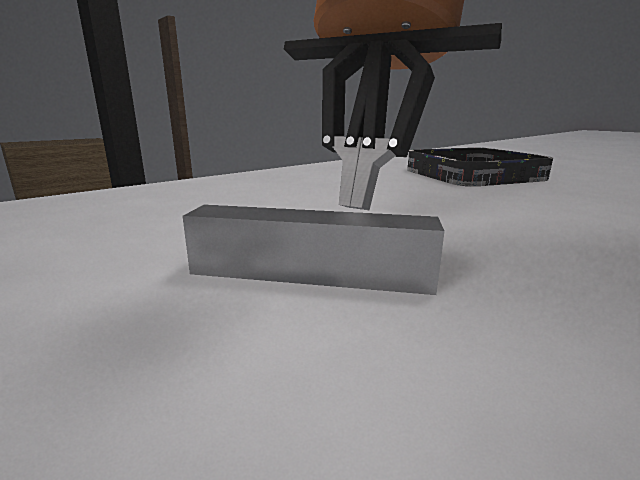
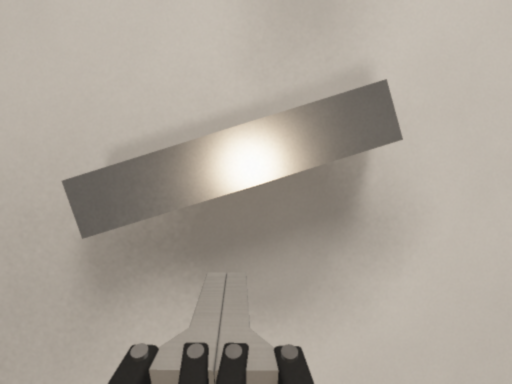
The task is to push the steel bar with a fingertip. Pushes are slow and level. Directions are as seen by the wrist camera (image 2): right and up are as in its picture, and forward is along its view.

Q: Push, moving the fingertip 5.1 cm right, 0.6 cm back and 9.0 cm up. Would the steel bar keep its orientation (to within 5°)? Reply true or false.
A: false
